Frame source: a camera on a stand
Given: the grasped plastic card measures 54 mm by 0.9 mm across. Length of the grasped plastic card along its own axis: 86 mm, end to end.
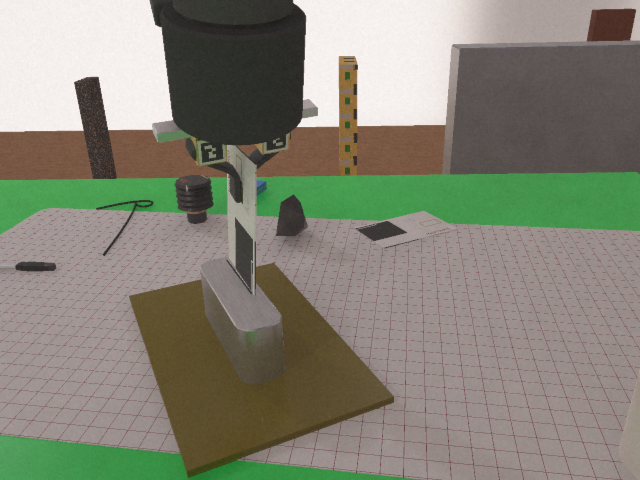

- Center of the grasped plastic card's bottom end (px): (241, 275)
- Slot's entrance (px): (238, 275)
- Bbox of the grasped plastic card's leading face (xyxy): [229, 257, 254, 295]
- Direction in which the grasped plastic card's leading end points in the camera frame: [-0.06, 0.89, 0.44]
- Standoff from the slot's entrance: 3 mm
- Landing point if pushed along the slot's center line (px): (241, 280)
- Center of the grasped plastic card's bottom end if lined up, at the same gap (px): (238, 271)
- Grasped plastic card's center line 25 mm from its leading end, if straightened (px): (238, 241)
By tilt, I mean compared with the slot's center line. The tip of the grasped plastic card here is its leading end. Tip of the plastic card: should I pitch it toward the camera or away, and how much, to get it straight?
Toward, 2°
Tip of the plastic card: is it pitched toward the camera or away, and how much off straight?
Away, 2°
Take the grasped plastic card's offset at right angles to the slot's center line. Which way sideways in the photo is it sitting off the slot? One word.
right
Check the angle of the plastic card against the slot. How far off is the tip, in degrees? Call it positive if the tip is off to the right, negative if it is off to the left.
-4°
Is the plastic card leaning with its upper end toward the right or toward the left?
Its upper end is leaning toward the right.
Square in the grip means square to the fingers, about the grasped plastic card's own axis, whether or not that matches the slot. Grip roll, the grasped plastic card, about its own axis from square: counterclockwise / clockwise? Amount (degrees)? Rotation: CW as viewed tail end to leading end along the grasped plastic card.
0 degrees
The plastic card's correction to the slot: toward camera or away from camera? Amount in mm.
Away from camera, 7 mm.
